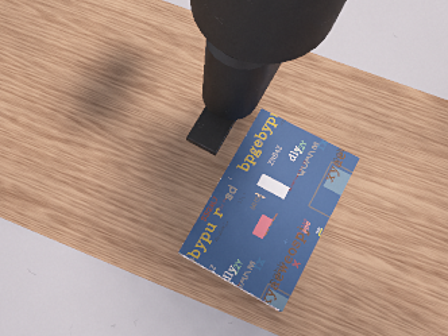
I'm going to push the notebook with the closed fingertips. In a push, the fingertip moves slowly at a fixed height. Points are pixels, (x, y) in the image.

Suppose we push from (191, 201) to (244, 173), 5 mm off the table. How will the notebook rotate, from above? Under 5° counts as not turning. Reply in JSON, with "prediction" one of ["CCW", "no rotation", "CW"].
{"prediction": "CW"}
